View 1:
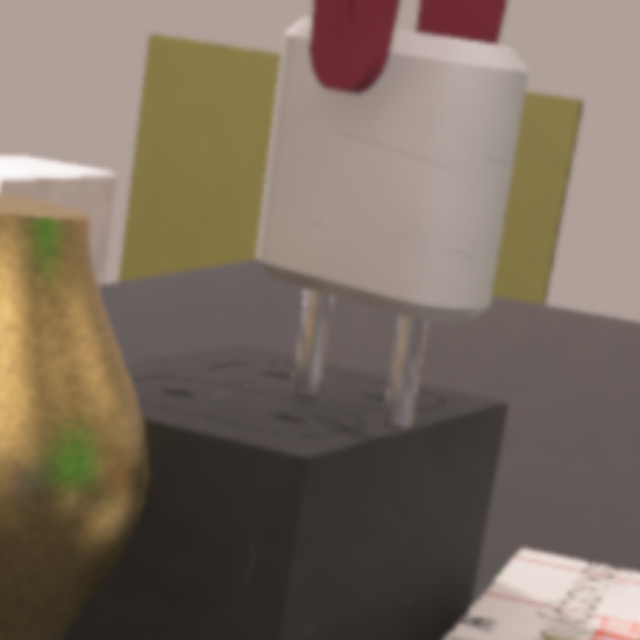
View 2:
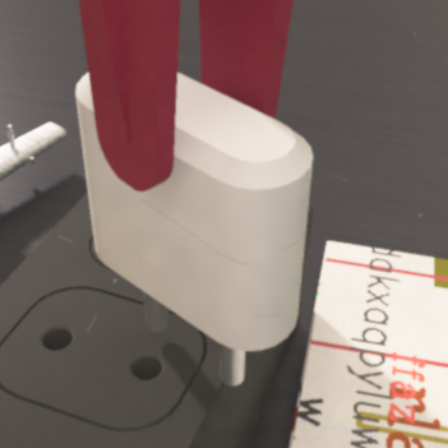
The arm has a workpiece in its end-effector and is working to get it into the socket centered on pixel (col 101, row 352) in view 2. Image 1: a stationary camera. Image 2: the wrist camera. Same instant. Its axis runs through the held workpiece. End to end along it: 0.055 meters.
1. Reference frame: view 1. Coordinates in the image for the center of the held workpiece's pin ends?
[350, 410]
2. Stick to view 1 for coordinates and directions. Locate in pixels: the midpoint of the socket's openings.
[234, 404]
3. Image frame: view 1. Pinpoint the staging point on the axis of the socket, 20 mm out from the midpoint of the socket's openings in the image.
[253, 272]
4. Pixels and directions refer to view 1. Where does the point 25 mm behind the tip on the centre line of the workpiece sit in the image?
[374, 243]
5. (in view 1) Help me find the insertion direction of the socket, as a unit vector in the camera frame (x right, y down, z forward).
[-0.14, 0.94, 0.31]
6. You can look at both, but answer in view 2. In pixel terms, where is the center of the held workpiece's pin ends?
[194, 350]
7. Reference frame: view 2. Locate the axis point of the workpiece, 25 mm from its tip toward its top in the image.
[191, 253]
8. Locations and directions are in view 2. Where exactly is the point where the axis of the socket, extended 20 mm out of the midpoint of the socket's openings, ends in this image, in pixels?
[93, 273]
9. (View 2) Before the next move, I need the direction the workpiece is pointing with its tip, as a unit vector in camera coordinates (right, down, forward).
[-0.04, 0.78, 0.63]
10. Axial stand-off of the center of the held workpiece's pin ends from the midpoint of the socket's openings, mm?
2 mm
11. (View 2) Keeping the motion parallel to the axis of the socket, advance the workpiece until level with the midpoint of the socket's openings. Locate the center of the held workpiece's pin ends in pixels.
[194, 358]
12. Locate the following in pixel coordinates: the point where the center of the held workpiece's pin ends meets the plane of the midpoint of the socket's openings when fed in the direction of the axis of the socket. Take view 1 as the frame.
[348, 424]
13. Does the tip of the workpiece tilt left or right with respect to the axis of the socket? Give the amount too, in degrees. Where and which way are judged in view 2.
Right, 1°
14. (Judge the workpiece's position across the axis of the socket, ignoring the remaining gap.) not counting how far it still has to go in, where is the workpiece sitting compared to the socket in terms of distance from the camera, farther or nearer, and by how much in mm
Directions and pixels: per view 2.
nearer, 3 mm
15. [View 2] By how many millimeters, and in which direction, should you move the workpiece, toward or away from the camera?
3 mm away from the camera
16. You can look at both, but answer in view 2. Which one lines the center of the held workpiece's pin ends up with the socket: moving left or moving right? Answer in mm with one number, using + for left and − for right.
17
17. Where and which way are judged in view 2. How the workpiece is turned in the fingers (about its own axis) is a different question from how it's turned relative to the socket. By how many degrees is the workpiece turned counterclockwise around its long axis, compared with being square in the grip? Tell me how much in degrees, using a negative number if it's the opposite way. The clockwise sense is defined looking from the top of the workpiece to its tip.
6
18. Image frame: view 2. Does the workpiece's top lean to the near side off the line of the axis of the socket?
Yes
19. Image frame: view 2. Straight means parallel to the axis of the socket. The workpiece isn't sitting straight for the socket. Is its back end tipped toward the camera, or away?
Toward
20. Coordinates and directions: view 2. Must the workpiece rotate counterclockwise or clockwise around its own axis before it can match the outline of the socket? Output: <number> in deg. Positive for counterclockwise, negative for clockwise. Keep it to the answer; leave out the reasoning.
20
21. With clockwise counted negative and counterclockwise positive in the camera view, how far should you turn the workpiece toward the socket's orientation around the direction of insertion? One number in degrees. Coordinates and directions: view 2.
+20°
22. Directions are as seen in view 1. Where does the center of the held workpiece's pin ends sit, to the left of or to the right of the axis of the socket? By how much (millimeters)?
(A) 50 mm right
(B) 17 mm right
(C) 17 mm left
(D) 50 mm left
B
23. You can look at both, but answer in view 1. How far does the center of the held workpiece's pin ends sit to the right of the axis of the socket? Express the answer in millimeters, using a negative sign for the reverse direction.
17
